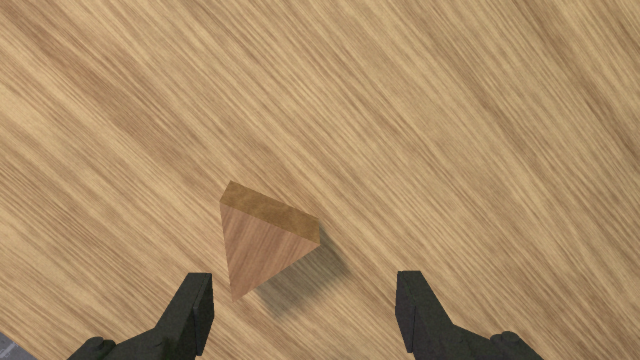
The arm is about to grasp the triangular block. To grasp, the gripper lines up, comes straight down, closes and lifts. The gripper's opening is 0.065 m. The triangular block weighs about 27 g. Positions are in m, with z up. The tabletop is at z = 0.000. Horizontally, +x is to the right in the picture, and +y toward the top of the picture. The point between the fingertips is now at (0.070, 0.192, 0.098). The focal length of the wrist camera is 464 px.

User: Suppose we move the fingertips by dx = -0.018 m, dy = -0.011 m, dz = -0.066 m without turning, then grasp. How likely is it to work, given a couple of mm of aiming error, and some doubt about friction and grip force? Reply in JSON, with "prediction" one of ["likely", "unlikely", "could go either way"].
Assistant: {"prediction": "likely"}

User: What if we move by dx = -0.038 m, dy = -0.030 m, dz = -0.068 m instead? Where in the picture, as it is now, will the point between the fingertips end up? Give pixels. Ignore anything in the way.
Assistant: (231, 275)

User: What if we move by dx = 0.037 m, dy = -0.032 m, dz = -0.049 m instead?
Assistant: (382, 298)
